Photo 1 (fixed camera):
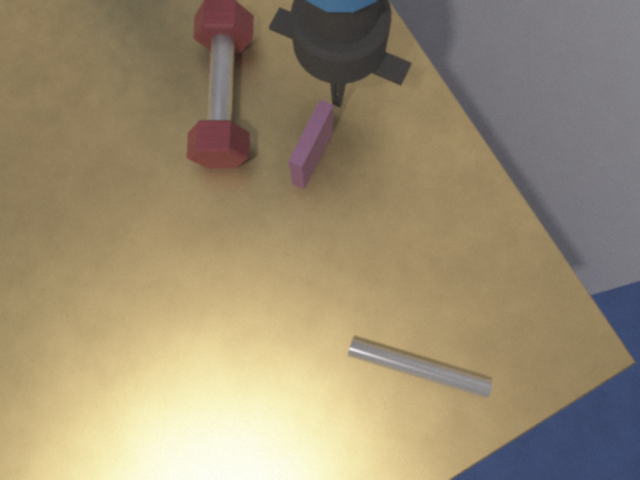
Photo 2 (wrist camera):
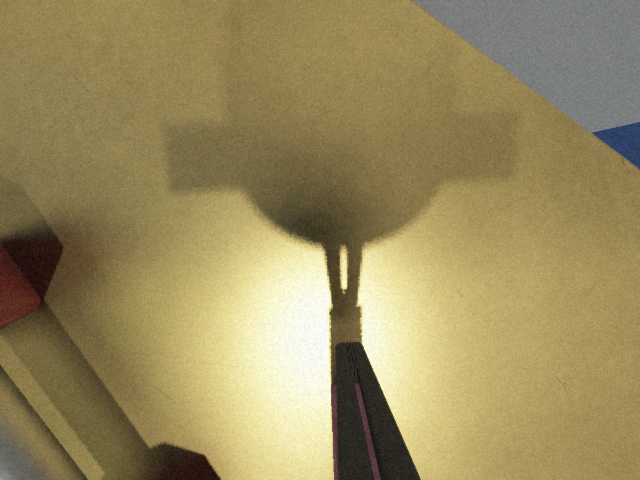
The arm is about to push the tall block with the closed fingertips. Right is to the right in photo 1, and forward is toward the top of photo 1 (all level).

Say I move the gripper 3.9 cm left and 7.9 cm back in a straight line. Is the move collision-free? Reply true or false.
false
